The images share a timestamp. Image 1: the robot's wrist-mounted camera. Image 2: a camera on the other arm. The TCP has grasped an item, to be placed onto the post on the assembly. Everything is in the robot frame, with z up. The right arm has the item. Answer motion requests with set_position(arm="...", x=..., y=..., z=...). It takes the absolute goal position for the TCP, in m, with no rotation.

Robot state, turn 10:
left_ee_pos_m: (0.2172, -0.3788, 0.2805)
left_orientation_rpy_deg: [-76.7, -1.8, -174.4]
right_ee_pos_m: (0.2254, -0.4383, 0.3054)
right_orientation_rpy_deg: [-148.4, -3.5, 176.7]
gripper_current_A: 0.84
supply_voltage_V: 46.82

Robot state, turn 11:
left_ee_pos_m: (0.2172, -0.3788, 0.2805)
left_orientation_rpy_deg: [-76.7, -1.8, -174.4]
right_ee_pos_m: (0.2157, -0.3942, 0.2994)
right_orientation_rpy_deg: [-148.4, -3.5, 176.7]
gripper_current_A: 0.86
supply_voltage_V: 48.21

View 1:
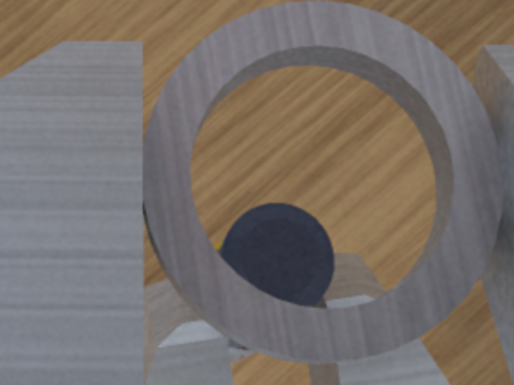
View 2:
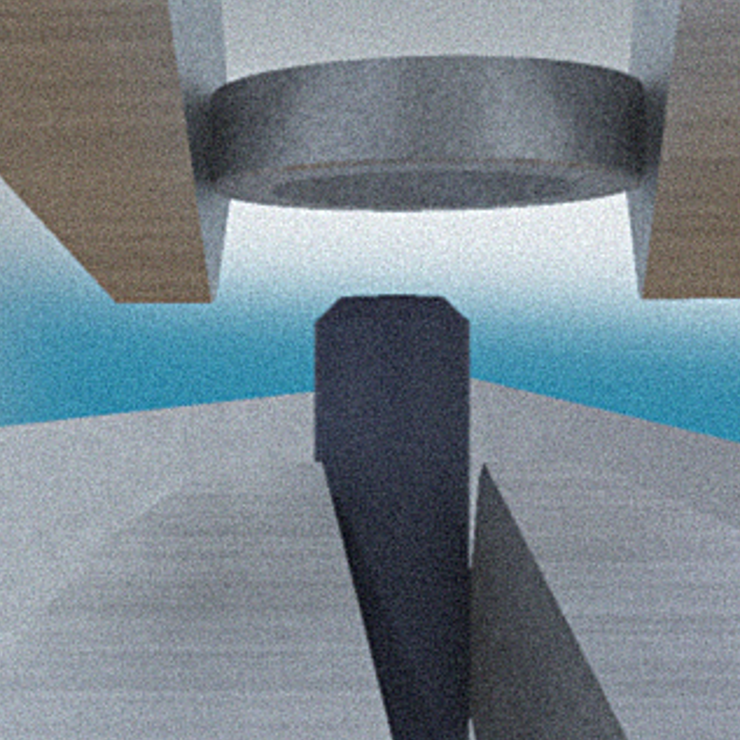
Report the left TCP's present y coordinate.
-0.3788 m

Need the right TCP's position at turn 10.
(0.2254, -0.4383, 0.3054)

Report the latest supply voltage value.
48.21 V

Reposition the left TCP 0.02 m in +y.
set_position(arm="left", x=0.2172, y=-0.3588, z=0.2805)
